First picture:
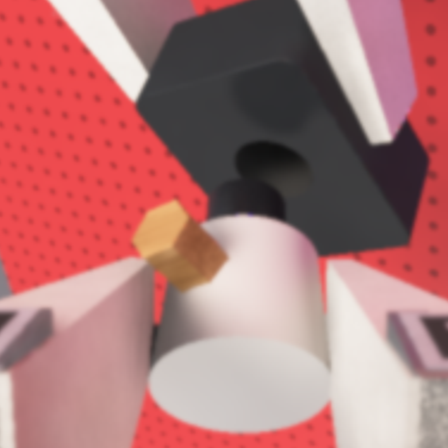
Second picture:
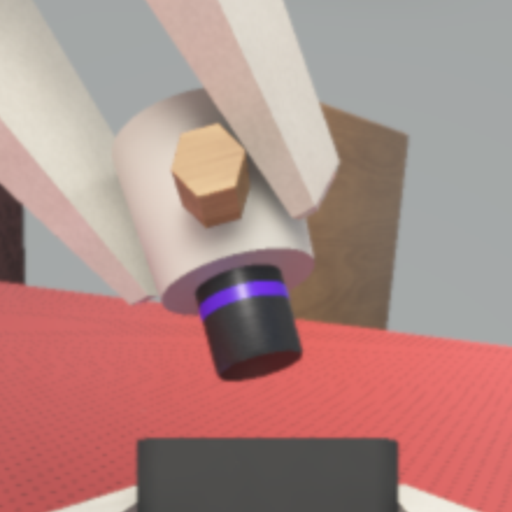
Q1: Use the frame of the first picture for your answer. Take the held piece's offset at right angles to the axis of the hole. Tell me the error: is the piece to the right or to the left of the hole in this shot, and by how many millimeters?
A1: To the left, 2.5 millimeters

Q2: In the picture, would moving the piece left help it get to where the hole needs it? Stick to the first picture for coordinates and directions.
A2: No

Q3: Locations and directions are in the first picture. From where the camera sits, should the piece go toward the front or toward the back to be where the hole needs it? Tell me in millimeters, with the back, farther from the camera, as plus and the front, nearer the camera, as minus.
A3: +4.1 mm

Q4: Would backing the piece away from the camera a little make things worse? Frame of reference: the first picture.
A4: No

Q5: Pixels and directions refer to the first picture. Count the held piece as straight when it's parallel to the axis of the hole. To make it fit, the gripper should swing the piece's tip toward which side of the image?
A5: Right

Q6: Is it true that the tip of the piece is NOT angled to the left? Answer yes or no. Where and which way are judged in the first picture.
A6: no

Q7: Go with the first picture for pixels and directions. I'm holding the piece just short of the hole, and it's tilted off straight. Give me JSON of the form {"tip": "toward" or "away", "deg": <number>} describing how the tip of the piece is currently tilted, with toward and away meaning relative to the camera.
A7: {"tip": "away", "deg": 7}

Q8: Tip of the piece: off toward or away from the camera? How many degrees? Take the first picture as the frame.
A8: Away, 7°
